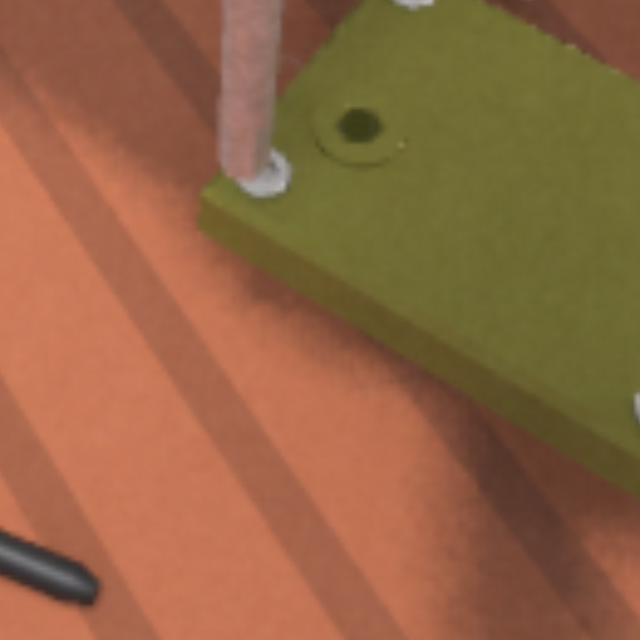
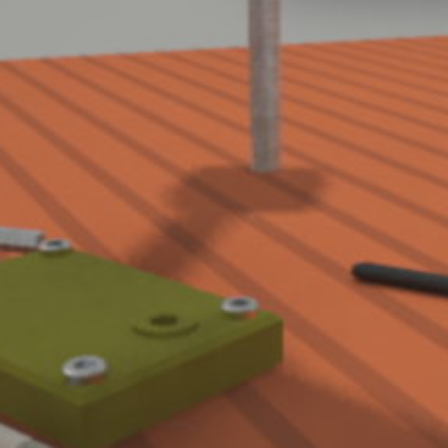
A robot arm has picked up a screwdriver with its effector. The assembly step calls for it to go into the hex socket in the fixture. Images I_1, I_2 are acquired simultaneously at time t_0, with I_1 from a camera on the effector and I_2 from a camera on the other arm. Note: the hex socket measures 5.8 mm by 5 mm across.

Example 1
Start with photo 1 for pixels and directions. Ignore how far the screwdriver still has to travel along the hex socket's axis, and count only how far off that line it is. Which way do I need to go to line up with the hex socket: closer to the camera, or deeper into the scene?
Deeper into the scene.
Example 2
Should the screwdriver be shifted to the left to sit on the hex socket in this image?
No
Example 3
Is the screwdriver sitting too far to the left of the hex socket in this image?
Yes
